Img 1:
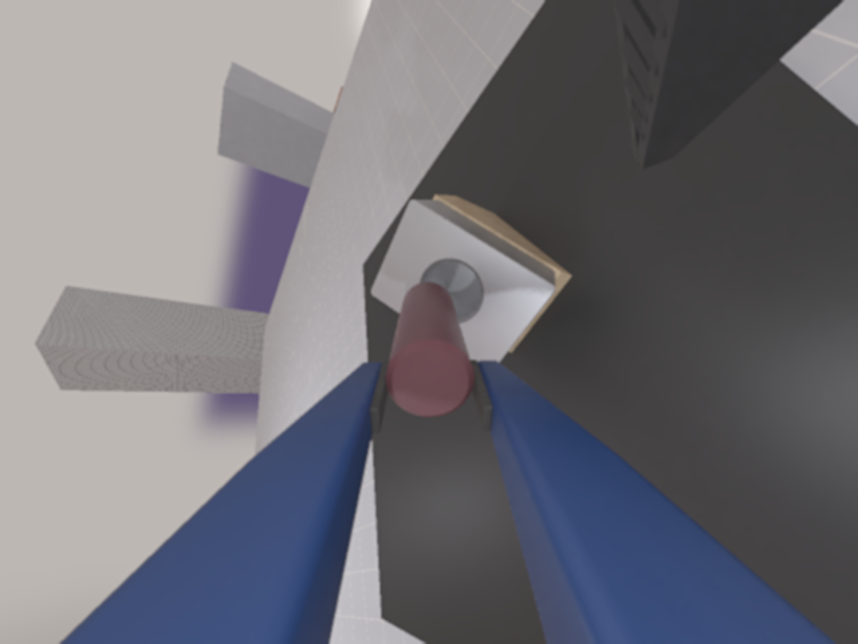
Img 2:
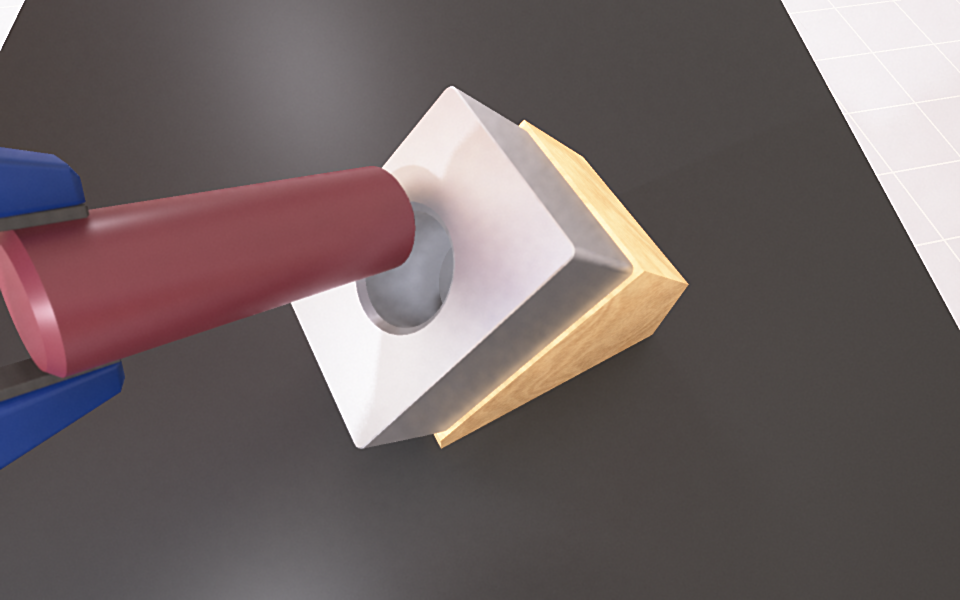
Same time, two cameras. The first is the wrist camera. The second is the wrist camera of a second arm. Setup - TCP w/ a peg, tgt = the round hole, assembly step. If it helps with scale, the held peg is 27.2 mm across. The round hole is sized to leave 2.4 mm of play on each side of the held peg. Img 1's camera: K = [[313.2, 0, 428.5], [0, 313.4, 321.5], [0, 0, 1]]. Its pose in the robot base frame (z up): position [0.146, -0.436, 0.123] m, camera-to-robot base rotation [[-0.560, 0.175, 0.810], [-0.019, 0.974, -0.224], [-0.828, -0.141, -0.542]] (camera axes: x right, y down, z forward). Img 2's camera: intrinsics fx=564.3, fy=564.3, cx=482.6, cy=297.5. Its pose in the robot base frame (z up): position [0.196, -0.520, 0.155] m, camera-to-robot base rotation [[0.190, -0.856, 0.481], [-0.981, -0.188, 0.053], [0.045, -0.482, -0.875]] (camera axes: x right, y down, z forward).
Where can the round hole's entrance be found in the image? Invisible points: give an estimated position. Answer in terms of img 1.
[450, 292]
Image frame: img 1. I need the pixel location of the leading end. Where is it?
[427, 305]
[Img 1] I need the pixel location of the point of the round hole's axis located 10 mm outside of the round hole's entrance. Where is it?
[444, 297]
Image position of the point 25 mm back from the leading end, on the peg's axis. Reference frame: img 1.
[428, 321]
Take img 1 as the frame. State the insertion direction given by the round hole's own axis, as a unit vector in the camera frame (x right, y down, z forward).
[0.36, -0.33, 0.87]
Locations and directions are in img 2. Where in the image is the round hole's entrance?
[401, 268]
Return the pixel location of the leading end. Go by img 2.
[385, 217]
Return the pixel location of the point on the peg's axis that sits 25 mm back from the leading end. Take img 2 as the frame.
[303, 237]
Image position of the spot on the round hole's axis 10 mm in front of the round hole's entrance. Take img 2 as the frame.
[374, 263]
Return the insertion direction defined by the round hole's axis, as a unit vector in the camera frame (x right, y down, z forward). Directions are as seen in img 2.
[0.57, 0.06, 0.82]
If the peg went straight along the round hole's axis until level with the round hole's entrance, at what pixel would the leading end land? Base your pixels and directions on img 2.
[396, 220]
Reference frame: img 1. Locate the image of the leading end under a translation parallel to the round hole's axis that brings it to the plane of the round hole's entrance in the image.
[430, 303]
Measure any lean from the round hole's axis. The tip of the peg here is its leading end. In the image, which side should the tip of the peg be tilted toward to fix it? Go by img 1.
Right
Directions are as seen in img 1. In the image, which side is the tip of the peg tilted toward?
Left
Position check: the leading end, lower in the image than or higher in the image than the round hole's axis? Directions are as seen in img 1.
Lower
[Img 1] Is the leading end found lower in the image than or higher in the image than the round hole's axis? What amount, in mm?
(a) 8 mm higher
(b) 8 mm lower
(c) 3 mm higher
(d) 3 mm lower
b
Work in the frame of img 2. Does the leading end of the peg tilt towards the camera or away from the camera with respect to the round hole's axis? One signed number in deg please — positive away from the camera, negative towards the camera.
-3
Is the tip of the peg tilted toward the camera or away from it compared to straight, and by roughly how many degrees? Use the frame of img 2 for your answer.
Toward the camera, 3°
